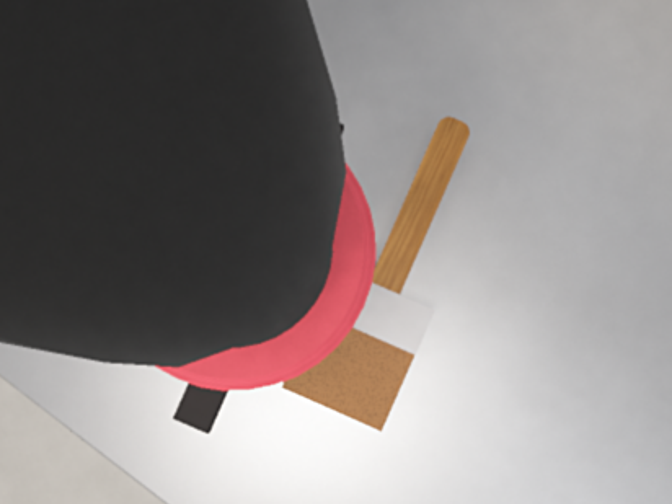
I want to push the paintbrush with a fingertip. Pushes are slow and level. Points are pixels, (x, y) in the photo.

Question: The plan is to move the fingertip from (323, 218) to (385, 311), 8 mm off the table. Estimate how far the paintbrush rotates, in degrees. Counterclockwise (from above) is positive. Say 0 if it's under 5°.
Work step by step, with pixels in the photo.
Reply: In the photo, it goes mostly down.
The center of mass is at (379, 299).
The push's line passes through the center of mass.
Pushing down, through the center of mass, slides it with almost no turn.
Answer: 0
